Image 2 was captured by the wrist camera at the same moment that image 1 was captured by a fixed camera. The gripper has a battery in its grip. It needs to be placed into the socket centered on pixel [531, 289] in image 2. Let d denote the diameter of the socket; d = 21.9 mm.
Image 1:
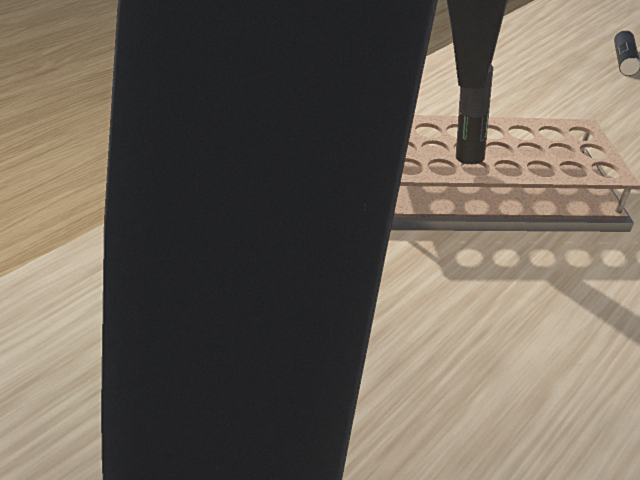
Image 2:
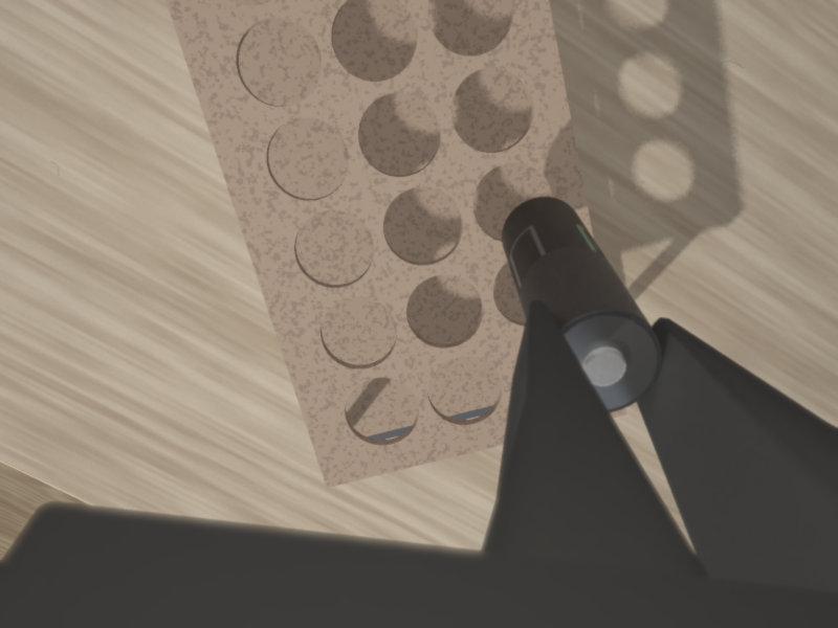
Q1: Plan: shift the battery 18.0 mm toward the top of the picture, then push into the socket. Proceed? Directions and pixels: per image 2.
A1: Not yet. That move goes the wrong way. Swing the battery's tail end 8° toward the top of the picture, pivoting on its leading end. Move the battery 18.0 mm toward the bottom of the picture. Then slide it straight in.

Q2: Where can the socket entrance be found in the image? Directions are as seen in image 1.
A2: (442, 167)

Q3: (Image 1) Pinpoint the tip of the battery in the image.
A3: (470, 157)

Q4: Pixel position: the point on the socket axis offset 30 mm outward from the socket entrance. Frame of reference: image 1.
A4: (450, 131)

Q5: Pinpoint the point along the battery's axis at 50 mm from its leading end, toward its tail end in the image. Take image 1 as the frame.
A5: (475, 94)

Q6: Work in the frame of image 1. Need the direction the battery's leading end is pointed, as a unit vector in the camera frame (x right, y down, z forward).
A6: [0.05, 0.80, 0.60]

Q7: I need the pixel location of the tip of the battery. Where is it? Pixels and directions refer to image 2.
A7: (541, 235)

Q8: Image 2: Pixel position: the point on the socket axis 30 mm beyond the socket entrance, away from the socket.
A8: (553, 322)

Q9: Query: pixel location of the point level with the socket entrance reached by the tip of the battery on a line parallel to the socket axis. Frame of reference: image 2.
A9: (533, 226)

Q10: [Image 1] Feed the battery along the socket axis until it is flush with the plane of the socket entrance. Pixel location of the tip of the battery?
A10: (466, 170)

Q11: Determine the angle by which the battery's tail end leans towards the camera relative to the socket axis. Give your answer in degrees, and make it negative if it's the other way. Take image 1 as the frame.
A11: -1

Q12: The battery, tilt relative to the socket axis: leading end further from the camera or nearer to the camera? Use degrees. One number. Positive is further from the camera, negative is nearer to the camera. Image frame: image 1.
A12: -1

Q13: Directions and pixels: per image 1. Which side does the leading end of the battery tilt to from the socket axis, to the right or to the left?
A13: Right
